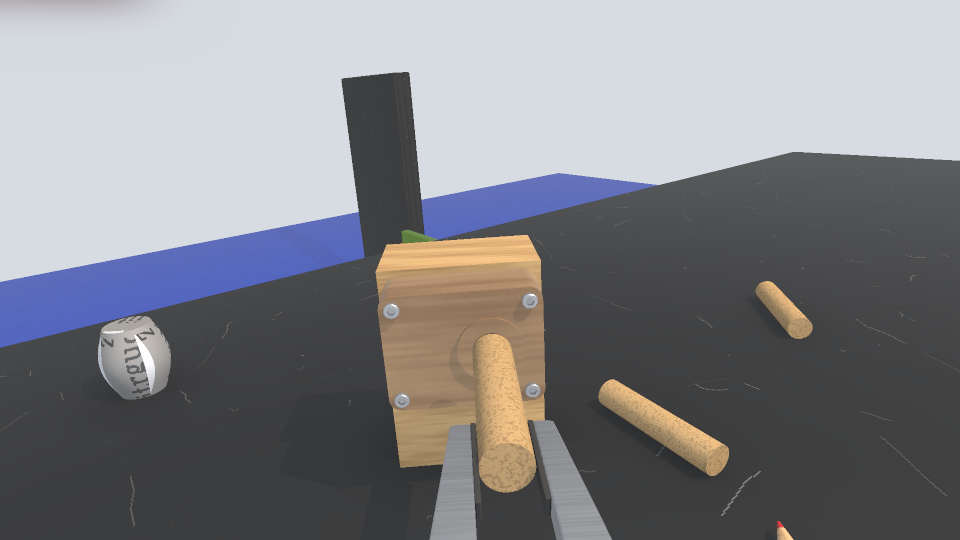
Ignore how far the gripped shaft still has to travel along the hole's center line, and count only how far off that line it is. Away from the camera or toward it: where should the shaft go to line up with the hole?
Away from it

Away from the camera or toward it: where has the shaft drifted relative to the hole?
Toward it

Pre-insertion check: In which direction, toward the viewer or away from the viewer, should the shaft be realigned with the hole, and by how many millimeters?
Away from the viewer, 3.5 mm

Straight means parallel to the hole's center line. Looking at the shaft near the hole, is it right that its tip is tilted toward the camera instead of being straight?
No

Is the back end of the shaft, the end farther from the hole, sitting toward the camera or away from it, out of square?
Toward the camera
